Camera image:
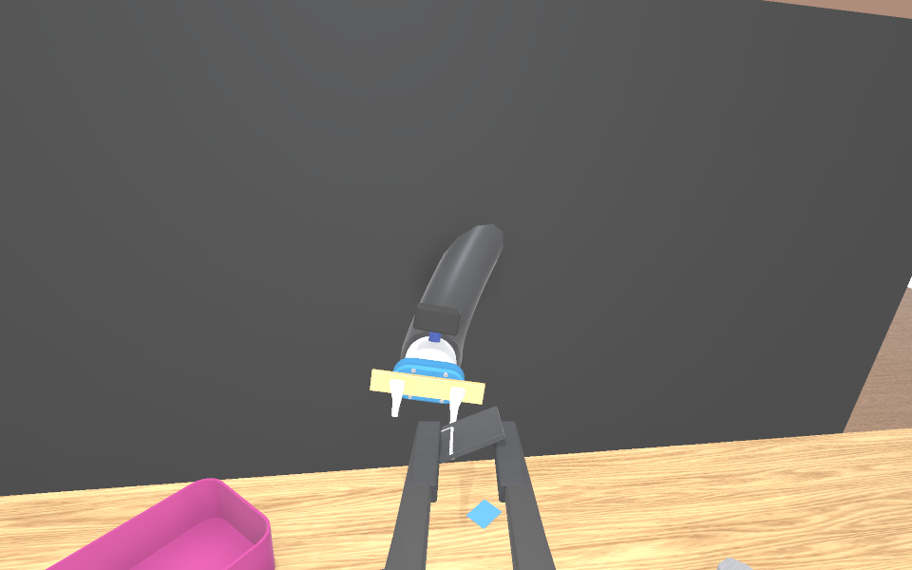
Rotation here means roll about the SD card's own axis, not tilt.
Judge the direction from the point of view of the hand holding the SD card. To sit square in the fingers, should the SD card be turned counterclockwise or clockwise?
clockwise
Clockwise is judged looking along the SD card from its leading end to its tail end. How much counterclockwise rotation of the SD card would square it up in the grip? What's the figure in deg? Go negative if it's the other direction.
21.2
